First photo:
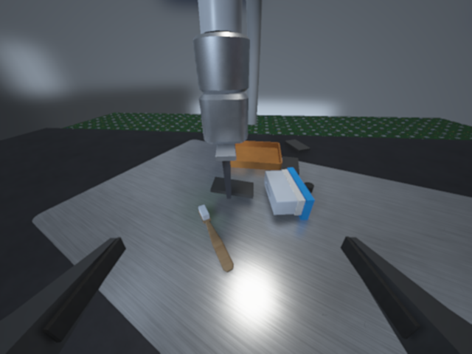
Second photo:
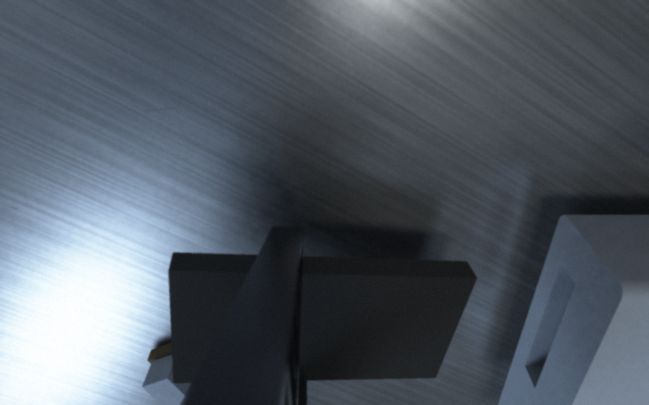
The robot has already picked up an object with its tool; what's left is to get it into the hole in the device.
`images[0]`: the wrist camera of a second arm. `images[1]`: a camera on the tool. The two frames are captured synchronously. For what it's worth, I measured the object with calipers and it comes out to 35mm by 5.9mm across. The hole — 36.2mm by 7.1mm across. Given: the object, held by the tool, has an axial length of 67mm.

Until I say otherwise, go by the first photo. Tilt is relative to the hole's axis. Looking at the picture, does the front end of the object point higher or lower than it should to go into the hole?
lower
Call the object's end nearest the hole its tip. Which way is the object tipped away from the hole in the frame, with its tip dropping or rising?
dropping
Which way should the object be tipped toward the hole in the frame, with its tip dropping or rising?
rising
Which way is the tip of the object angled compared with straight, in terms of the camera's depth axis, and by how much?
Toward the camera, 2°
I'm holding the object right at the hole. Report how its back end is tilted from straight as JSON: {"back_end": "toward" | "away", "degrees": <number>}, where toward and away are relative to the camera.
{"back_end": "away", "degrees": 2}
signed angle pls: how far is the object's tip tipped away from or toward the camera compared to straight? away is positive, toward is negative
-2°
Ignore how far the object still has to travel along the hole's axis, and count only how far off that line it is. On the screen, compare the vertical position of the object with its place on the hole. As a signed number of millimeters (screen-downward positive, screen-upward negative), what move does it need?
-1.7 mm
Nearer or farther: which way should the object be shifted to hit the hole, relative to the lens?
Nearer
